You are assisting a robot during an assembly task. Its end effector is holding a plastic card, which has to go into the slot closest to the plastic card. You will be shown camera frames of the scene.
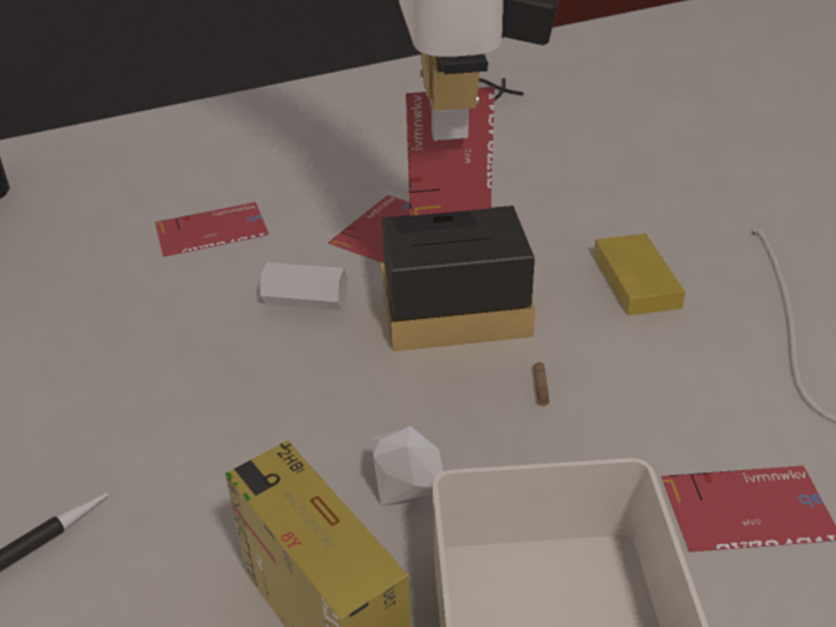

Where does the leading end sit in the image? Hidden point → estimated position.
(450, 211)
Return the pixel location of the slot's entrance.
(450, 242)
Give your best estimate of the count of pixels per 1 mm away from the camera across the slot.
0.8
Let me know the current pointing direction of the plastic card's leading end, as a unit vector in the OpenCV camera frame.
[0.02, 0.79, 0.61]
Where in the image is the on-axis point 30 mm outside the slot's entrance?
(450, 204)
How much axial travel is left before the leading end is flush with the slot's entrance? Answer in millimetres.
25.2 mm
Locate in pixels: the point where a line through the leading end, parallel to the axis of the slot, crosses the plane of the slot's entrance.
(450, 243)
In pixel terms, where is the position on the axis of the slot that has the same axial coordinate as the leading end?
(450, 210)
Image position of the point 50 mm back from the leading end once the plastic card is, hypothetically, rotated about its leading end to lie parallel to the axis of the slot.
(450, 143)
